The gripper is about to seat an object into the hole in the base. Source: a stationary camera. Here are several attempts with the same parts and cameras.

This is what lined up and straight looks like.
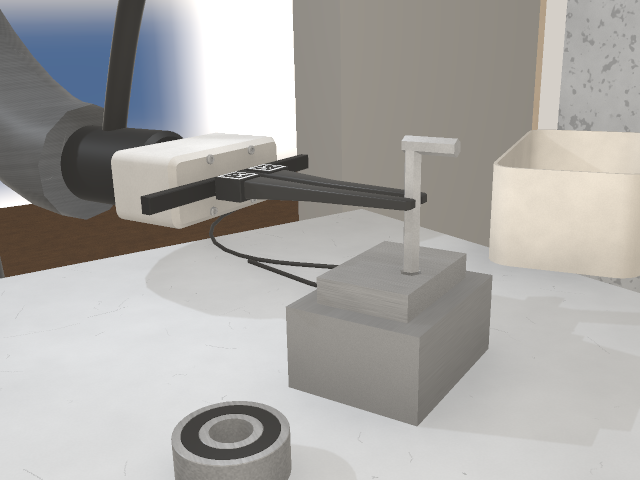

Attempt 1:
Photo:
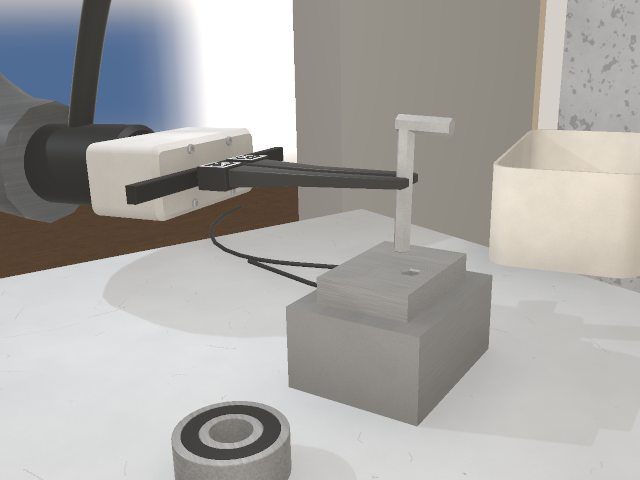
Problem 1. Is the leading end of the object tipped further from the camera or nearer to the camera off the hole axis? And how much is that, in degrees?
2 degrees further

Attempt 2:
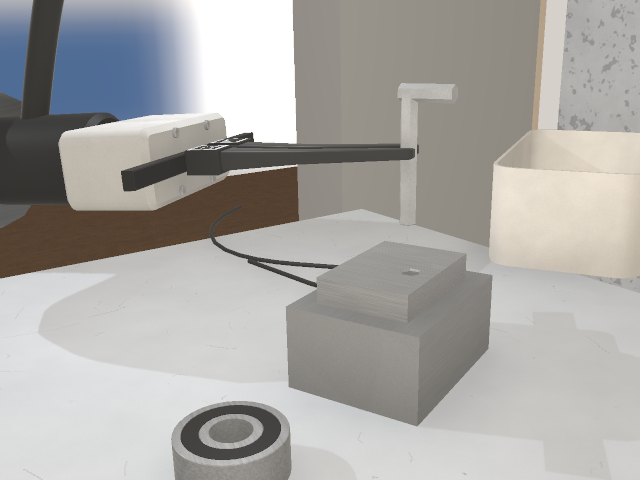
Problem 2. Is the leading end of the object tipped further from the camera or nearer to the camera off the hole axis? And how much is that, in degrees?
0 degrees

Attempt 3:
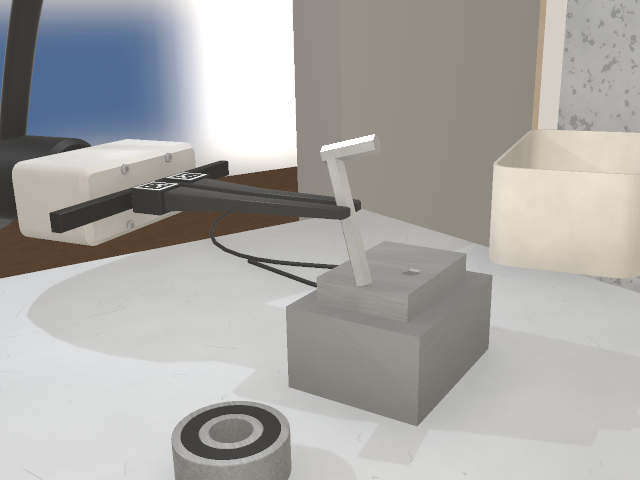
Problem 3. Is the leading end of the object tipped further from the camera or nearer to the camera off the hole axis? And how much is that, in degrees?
5 degrees nearer
